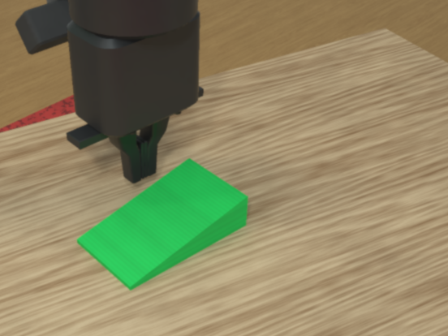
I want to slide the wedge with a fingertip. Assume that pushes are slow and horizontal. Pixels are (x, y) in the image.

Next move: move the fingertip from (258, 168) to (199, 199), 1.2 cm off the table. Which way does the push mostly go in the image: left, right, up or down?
left

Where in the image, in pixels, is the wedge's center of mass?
(176, 216)

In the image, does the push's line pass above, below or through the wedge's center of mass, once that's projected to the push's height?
Through it

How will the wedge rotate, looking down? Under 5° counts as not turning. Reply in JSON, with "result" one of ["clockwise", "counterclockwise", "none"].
{"result": "none"}
